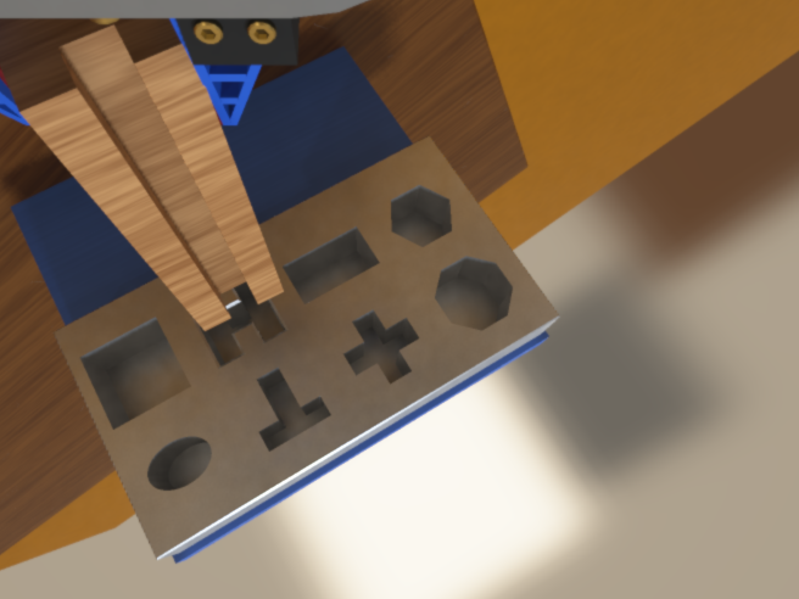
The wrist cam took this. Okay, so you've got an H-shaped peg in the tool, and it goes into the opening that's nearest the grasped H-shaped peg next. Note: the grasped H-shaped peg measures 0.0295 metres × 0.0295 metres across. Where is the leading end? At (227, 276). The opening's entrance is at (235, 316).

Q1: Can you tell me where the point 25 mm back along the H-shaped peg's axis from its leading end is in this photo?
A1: (207, 243)

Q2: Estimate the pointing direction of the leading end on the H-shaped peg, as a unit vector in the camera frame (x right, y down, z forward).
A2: [0.02, 0.35, 0.94]

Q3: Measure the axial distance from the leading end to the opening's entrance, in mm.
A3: 39.9

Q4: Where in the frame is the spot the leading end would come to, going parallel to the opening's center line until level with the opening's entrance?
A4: (247, 310)

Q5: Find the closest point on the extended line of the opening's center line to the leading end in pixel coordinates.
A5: (212, 283)

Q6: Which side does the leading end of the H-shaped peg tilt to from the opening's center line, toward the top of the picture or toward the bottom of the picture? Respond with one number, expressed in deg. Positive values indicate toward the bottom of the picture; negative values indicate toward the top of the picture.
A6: 3

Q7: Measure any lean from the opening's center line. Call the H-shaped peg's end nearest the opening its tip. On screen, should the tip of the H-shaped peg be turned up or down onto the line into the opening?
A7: up

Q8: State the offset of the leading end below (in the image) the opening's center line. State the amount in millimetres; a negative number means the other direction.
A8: -2.7

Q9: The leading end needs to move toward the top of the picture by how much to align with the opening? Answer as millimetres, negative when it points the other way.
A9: -2.7

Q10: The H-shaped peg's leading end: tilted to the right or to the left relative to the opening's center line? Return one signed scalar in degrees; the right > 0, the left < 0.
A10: 1

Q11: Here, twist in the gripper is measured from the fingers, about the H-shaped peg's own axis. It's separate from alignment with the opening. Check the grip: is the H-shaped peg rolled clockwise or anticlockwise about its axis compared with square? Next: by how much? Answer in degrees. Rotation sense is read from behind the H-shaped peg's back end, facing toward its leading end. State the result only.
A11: 29° anticlockwise

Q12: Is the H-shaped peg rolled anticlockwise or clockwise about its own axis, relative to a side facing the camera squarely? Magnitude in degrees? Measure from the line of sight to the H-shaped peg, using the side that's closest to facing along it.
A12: 3° clockwise
